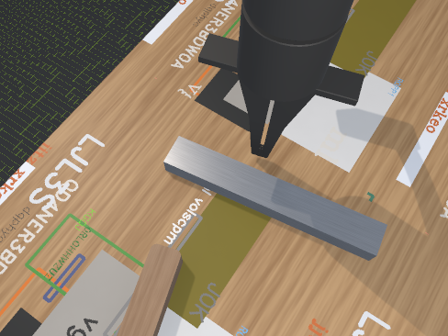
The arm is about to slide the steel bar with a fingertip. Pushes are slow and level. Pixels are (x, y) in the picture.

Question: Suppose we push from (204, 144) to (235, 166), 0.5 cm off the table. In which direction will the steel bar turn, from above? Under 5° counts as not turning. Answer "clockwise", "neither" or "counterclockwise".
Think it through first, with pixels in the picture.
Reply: In the picture, it goes mostly right.
The center of mass is at (270, 196).
The push's line passes through the center of mass.
Pushing right, through the center of mass, slides it with almost no turn.
Answer: neither
